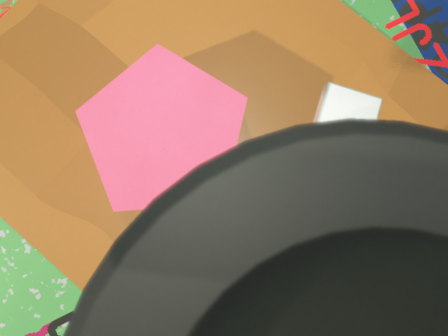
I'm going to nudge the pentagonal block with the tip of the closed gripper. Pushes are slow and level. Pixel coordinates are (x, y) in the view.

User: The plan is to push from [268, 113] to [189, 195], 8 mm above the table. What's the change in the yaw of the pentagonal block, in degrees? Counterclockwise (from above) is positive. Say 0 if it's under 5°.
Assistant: -22
